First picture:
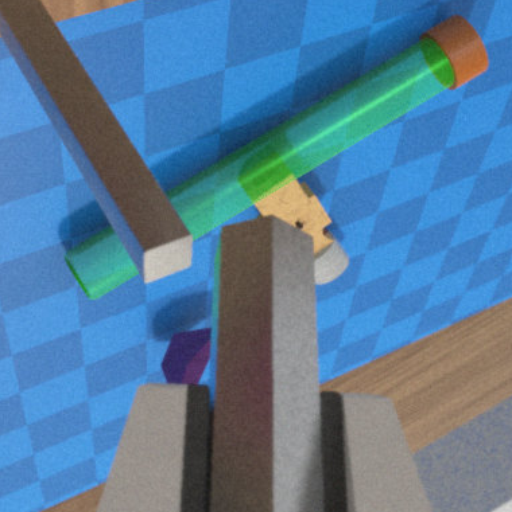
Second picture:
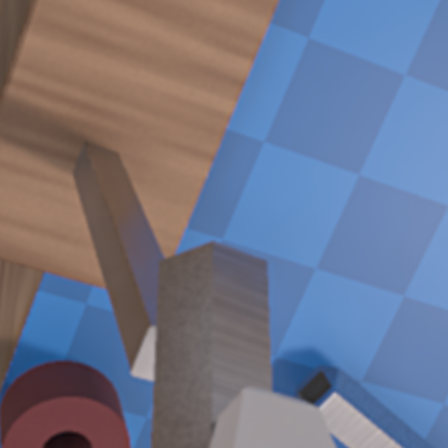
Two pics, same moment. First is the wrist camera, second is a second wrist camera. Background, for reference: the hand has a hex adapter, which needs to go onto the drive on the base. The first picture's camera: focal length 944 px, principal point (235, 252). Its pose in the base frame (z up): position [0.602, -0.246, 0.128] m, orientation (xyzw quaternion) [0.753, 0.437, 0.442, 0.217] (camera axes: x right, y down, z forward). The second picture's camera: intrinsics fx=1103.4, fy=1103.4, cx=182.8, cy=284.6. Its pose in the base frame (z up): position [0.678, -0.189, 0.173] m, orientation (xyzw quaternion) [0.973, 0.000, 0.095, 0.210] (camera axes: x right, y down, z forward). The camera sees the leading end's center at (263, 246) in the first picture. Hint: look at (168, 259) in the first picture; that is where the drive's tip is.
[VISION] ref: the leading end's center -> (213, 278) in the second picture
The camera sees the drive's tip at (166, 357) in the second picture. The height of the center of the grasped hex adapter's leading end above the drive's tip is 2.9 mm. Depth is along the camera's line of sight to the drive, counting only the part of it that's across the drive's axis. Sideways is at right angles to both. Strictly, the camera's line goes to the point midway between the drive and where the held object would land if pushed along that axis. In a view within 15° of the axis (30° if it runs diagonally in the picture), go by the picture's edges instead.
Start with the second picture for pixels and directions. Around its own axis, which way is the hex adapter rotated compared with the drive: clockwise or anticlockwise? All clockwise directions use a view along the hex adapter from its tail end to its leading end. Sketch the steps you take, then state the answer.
Across its leading end, its midline runs from (162, 259) to (262, 295)
Matched to the drive, that would run from (160, 262) to (264, 293)
So it's rolled about 5° clockwise
Answer: clockwise

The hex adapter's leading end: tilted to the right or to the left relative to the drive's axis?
right

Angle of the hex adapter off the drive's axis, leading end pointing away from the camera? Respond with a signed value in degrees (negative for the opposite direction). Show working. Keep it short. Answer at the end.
Leading end at (213, 278)
10 mm back along its center line: (212, 356)
If it were straight, that would be at (234, 319)
The difference has a component of 31.8 px further from the camera
At about 8.79 px/mm, that's 31.8 / 8.79 = 3.6 mm
Its tail end leans asin(3.6 / 10) = 21° that way, so its leading end points nearer to the camera
Answer: -21

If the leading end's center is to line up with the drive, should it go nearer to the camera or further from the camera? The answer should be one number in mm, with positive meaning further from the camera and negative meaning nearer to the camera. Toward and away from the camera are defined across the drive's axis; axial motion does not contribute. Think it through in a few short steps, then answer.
The second picture: leading end at (213, 278), drive at (166, 357)
The first picture: leading end at (263, 246), drive at (168, 259)
Let g be the gap along the axis, d the offset away from the second picture's camera, and s the offset to the right in the second picture
s ≈ 8.1 mm
In the second picture it looks -6.2 mm out along the axis: 0.5 g + 0.87 d - 0.06 s = -6.2
In the first picture it looks 4.6 mm out along the axis: 0.84 g + 0.22 d + 0.5 s = 4.6
Solving: g = 2.8 mm, d = -8.2 mm
Answer: 8.2

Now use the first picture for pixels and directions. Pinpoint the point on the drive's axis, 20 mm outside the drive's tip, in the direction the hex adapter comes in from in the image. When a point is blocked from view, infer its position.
(248, 390)

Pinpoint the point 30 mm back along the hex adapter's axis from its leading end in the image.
(262, 471)

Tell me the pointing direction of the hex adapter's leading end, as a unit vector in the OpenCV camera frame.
[0.02, -0.79, 0.62]

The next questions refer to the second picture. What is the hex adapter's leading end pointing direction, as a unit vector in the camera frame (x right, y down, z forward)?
[0.02, -0.79, 0.62]

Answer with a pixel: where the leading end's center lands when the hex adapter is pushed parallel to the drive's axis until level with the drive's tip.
(207, 267)

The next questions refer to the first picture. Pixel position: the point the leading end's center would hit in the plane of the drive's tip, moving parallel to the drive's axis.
(251, 229)
